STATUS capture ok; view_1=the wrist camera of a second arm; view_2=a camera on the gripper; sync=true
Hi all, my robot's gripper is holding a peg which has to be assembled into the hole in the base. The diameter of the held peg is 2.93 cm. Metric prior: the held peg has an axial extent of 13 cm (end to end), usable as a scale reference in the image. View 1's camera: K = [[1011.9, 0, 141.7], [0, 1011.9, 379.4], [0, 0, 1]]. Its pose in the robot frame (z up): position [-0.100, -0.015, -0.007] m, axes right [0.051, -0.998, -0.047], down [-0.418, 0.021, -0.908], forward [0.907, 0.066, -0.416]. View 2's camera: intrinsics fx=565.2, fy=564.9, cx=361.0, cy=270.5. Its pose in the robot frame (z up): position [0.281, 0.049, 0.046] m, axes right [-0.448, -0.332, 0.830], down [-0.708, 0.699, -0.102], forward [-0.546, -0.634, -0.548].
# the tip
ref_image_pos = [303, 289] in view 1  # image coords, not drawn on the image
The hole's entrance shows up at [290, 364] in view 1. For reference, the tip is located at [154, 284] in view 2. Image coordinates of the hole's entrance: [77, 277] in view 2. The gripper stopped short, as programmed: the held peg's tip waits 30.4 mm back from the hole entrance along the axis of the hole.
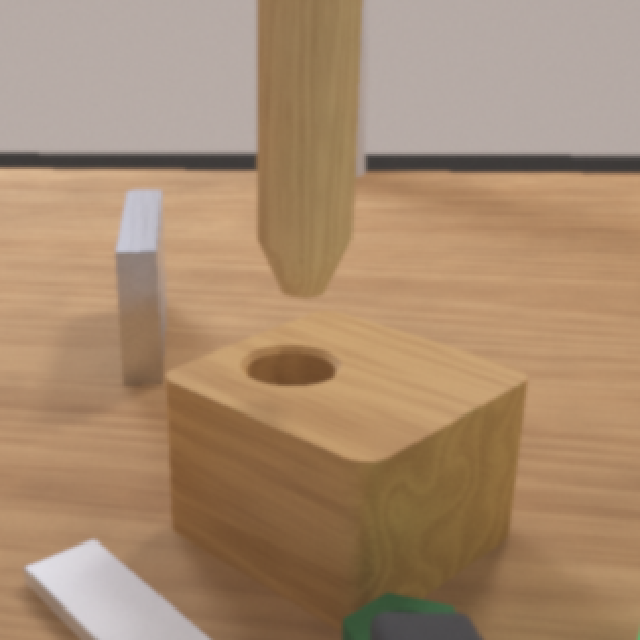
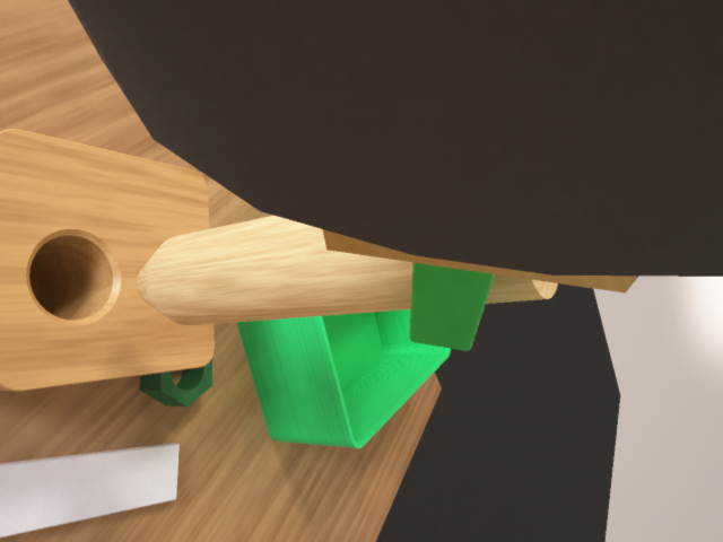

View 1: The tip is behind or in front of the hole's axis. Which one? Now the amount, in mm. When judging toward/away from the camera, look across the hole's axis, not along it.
in front, 10 mm
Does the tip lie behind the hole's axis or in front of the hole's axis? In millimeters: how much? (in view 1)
in front, 10 mm
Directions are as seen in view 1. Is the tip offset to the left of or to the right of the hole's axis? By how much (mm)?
right, 4 mm
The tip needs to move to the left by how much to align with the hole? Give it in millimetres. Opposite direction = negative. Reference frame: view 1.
4
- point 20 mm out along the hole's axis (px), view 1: [291, 309]
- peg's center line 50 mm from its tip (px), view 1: [306, 129]
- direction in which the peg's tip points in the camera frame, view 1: [0.05, 0.91, 0.42]
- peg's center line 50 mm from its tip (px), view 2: [263, 269]
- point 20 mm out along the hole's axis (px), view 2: [110, 271]
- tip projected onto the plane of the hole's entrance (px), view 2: [102, 292]
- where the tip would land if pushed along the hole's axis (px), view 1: [301, 377]
